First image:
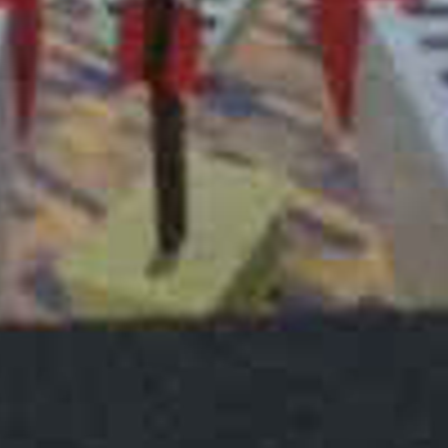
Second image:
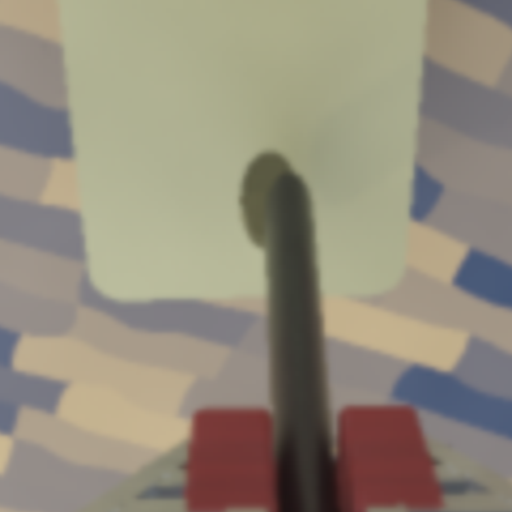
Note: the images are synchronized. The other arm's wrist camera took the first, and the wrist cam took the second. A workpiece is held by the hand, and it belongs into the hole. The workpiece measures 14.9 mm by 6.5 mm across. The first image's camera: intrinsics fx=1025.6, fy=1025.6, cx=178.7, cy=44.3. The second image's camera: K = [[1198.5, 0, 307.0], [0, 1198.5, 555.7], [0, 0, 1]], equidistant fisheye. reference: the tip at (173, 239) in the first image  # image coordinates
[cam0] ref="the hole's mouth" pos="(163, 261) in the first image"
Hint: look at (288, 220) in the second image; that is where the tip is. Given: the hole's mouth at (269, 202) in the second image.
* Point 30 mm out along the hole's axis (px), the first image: (158, 164)
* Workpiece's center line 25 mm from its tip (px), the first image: (169, 158)
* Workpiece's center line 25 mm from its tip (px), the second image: (296, 341)
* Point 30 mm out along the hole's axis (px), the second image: (274, 342)
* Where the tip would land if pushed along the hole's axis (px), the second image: (287, 193)
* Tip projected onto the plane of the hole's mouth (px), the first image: (174, 260)
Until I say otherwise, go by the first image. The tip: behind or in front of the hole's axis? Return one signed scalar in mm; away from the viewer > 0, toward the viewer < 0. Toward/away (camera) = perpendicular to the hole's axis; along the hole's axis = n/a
0
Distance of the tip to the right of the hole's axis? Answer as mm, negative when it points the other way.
3
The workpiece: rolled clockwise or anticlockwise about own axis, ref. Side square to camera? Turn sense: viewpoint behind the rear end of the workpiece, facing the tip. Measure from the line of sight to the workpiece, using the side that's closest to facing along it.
Clockwise
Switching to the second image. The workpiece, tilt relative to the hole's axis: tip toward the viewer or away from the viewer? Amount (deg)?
0°
